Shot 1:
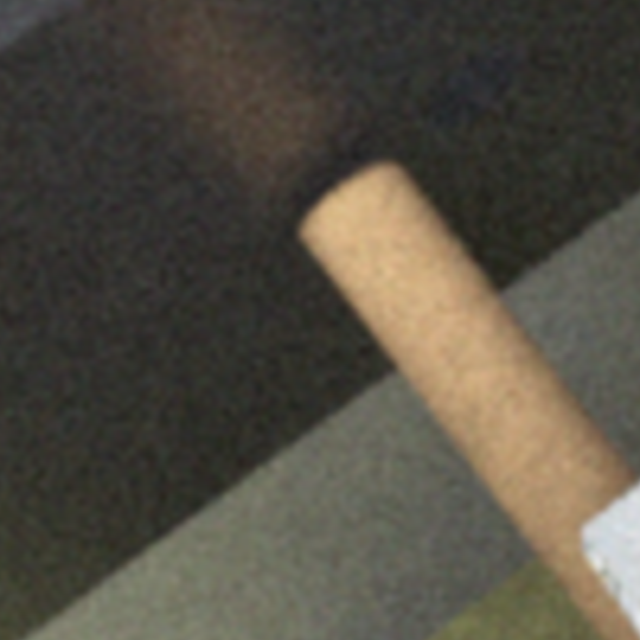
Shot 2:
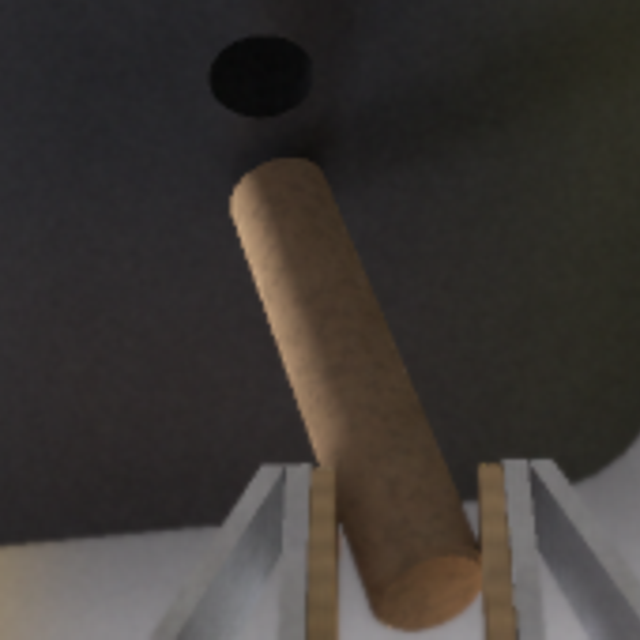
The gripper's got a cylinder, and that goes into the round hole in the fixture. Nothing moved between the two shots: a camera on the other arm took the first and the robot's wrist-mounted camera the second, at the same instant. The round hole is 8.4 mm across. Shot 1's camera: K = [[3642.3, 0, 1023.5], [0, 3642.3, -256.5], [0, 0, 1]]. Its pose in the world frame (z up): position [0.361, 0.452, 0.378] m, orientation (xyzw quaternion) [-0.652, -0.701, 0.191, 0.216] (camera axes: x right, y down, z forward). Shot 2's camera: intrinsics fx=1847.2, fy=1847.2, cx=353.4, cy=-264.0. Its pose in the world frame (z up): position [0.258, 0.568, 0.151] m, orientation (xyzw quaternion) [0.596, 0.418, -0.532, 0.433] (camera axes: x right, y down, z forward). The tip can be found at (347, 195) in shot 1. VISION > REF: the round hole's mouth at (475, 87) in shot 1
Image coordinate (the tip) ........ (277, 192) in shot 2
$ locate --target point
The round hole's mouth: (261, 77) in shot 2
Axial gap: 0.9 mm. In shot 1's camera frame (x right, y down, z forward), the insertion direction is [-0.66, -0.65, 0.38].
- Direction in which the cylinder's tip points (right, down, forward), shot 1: [-0.62, -0.75, 0.20]
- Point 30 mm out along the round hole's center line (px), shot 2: (281, 374)
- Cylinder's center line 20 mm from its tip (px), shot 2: (348, 377)
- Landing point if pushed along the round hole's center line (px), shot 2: (276, 184)
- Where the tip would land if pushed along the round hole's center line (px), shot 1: (339, 186)

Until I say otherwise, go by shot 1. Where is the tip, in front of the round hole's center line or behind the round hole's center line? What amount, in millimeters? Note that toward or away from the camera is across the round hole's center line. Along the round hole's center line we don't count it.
In front, 2.1 mm

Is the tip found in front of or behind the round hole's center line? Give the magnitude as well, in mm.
In front, 2.1 mm

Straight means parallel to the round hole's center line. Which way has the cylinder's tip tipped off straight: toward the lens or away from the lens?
Toward the lens, by 12°.

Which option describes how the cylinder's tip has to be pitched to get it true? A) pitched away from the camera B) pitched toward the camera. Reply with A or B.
A

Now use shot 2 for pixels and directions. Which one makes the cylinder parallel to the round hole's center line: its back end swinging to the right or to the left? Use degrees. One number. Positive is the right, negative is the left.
-12

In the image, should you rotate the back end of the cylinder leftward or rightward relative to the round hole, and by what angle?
Leftward, 12°
